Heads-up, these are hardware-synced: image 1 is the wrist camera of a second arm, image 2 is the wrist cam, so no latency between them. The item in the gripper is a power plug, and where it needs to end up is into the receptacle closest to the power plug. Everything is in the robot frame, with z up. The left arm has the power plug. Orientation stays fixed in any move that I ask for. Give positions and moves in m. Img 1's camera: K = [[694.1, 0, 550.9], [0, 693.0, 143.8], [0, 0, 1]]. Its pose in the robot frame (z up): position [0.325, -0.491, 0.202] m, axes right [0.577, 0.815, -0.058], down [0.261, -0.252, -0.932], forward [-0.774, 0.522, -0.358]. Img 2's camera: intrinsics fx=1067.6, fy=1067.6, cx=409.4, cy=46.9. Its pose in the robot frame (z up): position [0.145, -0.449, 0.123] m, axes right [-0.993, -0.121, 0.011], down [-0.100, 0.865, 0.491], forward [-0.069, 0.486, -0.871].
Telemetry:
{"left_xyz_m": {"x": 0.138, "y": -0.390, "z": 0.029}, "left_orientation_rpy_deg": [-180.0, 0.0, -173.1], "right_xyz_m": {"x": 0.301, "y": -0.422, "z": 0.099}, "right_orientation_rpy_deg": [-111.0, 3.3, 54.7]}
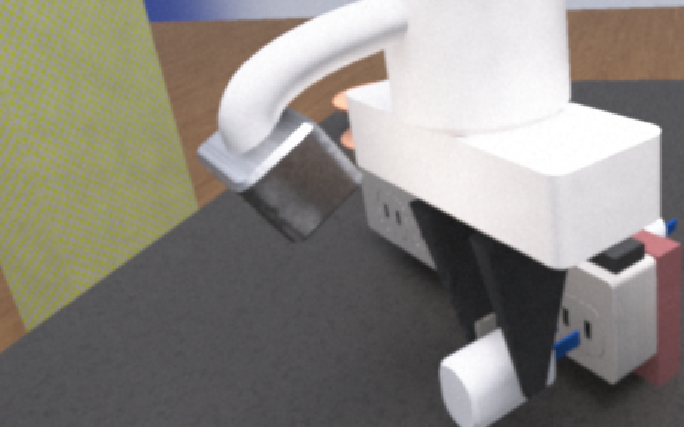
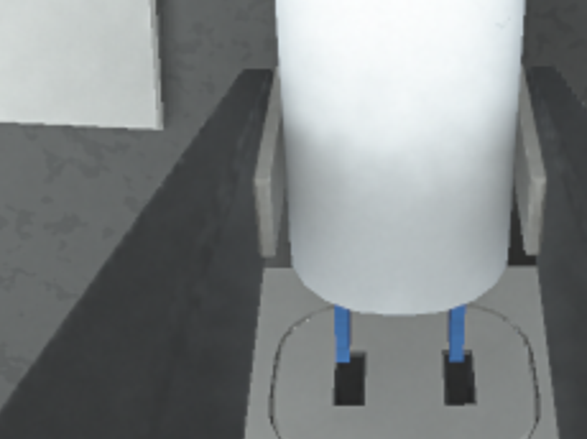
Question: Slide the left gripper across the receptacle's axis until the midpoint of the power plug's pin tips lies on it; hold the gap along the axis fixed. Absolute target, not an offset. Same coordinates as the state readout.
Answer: {"x": 0.137, "y": -0.390, "z": 0.029}
